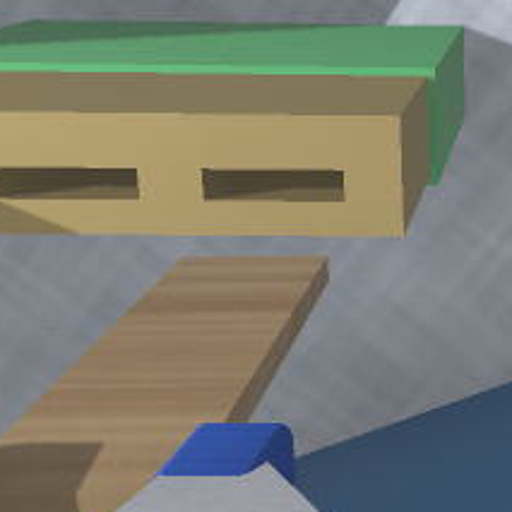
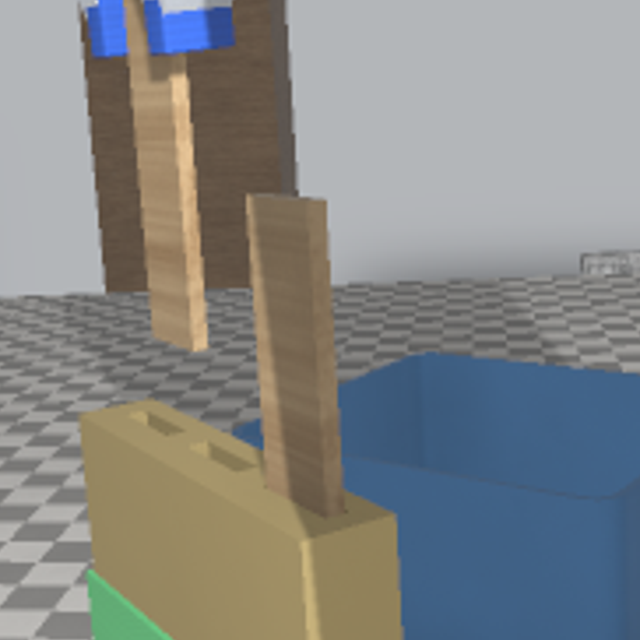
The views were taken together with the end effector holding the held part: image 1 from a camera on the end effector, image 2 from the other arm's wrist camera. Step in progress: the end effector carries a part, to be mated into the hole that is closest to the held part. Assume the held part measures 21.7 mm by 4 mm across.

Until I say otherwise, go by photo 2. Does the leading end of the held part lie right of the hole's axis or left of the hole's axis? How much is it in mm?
Right, 7.3 mm
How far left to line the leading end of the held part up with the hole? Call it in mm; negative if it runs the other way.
7.3
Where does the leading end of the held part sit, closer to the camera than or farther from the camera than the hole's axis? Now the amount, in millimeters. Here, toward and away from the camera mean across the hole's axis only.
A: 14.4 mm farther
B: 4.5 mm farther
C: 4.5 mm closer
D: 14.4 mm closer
B
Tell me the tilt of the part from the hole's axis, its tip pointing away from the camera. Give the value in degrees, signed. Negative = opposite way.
0
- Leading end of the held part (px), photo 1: (256, 268)
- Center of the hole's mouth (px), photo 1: (273, 185)
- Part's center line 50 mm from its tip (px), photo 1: (146, 408)
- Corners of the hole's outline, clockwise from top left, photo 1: (201, 168), (343, 170), (344, 201), (203, 200)
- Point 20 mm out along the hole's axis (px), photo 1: (242, 218)
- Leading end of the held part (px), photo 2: (179, 343)
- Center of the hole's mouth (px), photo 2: (156, 422)
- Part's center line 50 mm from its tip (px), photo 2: (162, 135)
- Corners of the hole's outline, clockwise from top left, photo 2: (126, 414), (146, 410), (187, 431), (166, 435)
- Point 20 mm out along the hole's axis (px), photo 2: (149, 341)
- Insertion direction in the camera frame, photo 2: [0.07, 0.98, 0.18]
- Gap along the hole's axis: 17.9 mm
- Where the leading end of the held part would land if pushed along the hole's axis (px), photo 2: (185, 414)
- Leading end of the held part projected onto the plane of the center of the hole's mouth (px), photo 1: (283, 235)
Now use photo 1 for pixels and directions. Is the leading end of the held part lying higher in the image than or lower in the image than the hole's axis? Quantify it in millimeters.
Lower, 8.5 mm
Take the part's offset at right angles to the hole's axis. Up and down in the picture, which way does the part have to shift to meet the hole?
Up
